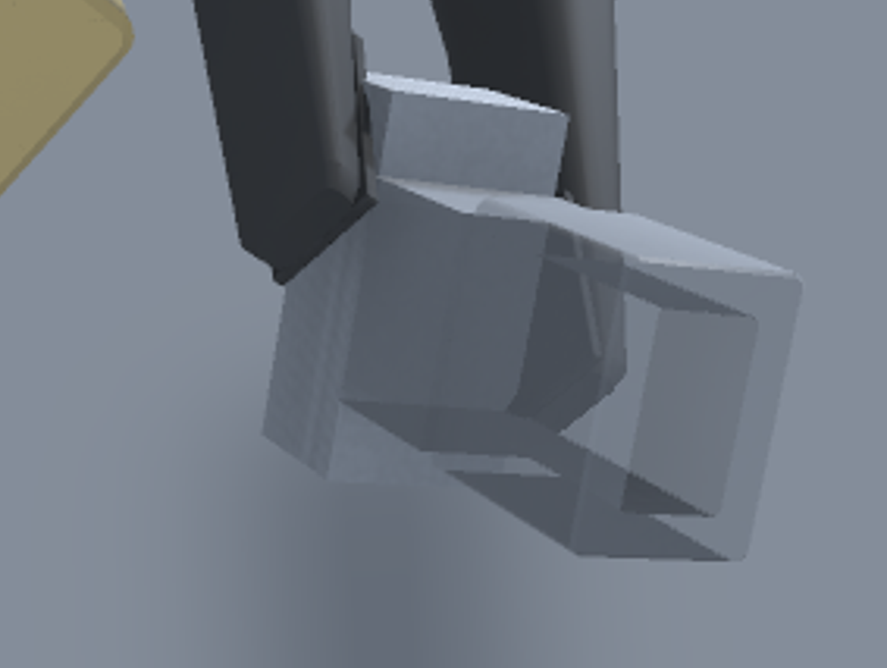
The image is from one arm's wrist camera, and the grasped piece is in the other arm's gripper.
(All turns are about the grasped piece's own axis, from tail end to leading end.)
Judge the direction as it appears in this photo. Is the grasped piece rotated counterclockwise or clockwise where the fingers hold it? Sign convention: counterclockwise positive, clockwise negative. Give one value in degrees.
25
